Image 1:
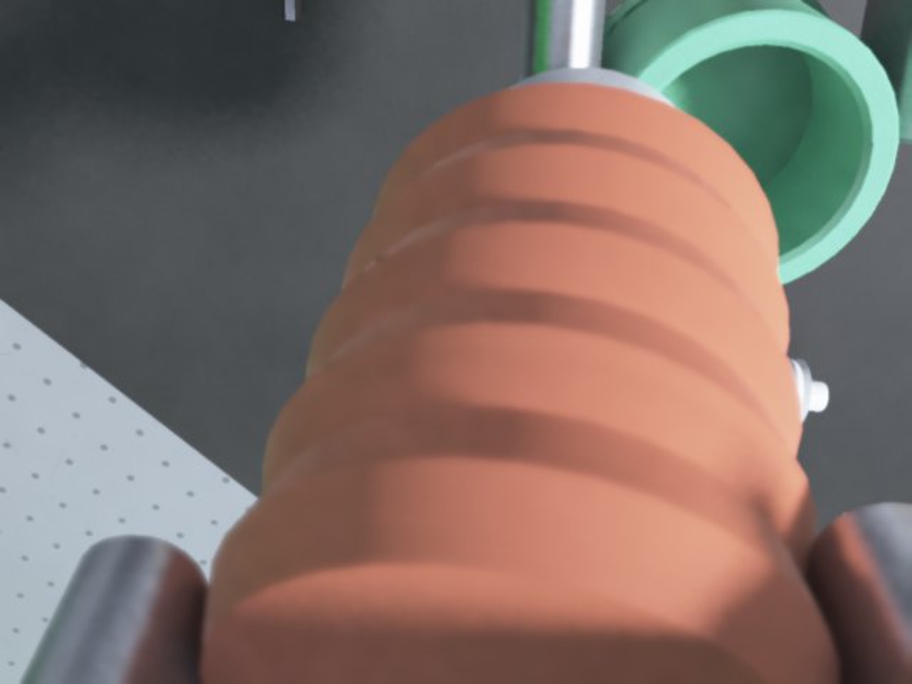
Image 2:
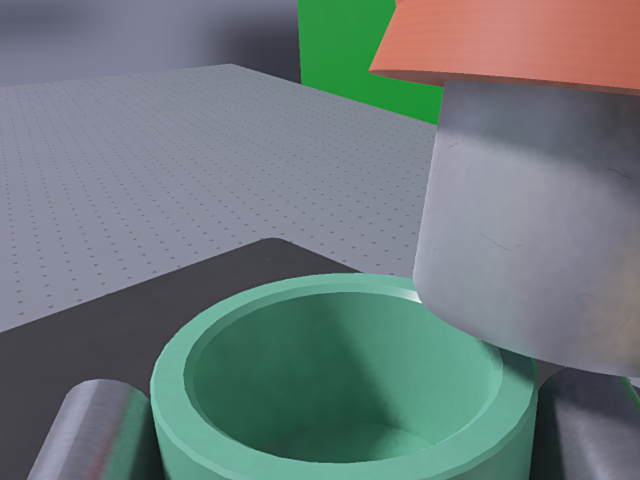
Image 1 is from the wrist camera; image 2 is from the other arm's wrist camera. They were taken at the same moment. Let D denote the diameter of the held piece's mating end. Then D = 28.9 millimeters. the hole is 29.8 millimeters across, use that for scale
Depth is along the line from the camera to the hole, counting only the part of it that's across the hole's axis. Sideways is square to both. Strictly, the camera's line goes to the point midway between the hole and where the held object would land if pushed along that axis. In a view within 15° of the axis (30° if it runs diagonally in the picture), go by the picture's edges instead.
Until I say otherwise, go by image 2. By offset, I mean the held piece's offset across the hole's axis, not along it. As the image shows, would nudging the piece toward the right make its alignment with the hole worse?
Yes
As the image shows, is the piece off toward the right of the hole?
Yes
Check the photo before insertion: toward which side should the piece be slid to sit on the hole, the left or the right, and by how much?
The left, 20.9 mm
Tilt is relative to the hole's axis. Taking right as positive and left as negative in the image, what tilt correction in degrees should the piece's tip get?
8°
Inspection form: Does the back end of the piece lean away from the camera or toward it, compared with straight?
The back end leans 12° away from the camera.
